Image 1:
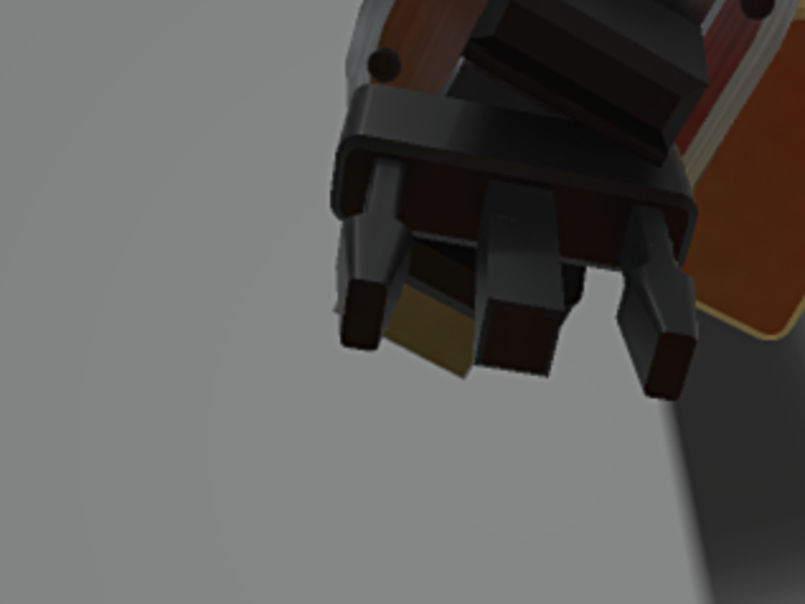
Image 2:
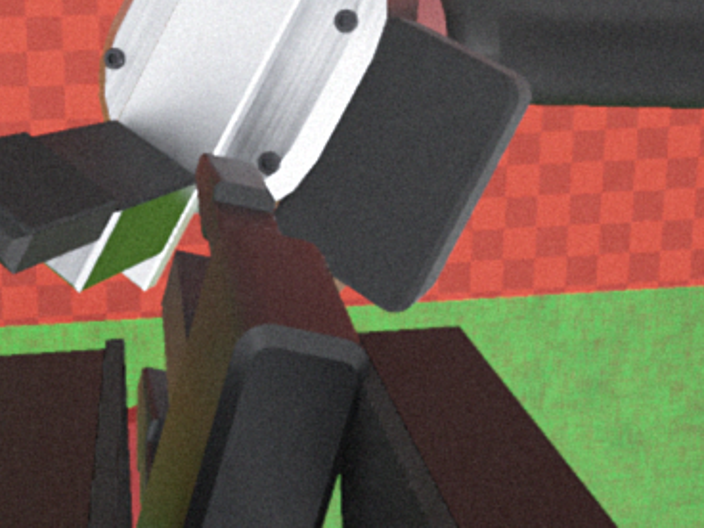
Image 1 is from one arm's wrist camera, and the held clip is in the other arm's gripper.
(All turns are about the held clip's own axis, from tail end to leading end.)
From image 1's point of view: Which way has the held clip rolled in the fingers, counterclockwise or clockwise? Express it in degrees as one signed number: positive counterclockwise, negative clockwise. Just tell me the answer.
+16.8
